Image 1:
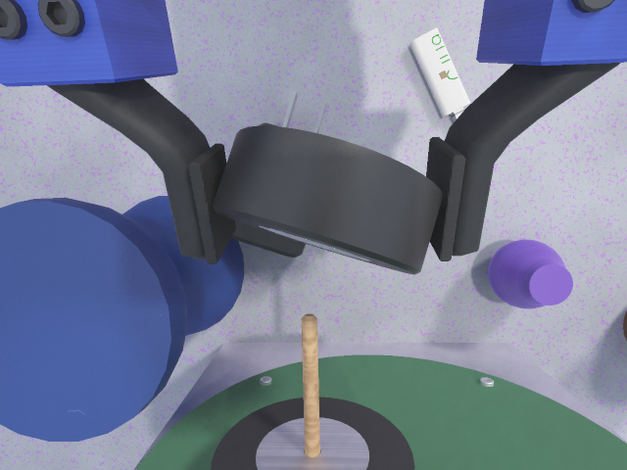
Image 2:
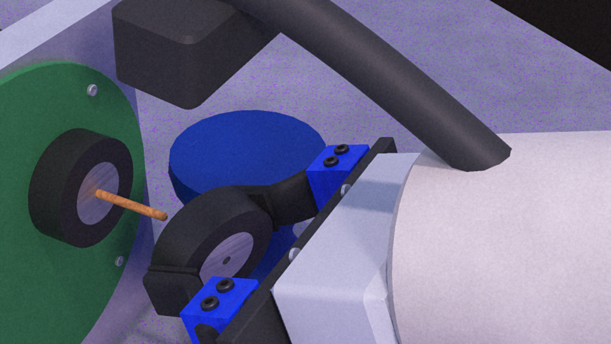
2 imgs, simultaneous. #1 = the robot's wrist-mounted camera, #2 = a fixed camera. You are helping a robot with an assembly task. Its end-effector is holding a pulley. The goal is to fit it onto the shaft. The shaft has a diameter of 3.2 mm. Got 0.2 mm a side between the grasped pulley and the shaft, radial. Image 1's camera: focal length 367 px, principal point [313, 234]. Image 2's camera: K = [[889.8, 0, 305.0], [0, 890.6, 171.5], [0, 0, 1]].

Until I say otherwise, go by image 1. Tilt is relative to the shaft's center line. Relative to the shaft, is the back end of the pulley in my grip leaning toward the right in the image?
Yes
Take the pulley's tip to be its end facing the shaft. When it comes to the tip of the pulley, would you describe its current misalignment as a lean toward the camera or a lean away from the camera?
Toward
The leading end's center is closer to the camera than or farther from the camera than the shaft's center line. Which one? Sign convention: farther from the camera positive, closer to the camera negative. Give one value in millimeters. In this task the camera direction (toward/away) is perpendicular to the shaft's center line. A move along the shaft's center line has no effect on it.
0.5
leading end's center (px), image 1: [314, 244]
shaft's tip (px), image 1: [309, 315]
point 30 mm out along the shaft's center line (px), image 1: [305, 161]
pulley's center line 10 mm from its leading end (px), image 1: [330, 195]
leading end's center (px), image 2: [198, 233]
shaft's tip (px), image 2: [166, 217]
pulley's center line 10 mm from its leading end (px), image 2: [217, 252]
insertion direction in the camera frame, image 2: [-0.89, -0.28, 0.37]
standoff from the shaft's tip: 14.1 mm
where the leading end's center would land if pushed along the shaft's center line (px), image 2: [164, 221]
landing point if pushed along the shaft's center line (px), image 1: [316, 314]
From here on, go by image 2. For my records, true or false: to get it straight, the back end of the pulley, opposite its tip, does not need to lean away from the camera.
False
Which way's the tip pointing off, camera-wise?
Away from the camera.
